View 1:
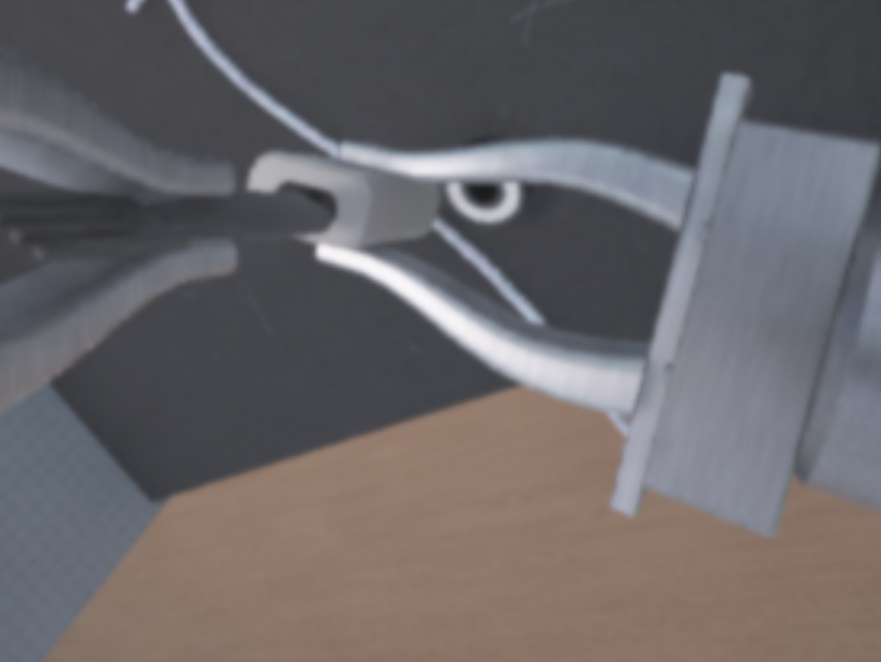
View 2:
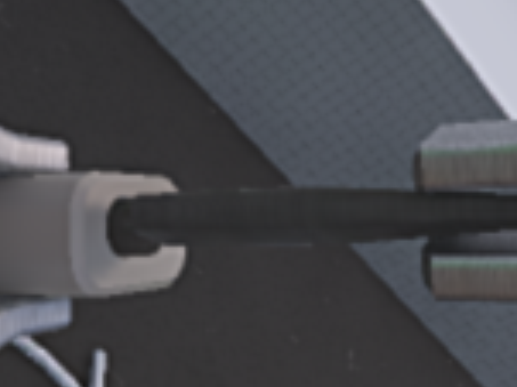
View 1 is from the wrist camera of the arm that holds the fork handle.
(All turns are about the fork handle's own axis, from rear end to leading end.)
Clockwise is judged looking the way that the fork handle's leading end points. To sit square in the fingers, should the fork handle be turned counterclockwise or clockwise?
Counterclockwise
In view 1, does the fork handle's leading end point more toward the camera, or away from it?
Away
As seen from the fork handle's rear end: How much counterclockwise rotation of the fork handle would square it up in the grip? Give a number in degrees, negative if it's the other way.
31
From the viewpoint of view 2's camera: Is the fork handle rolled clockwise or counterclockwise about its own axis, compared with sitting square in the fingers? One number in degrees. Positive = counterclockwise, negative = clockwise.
-31
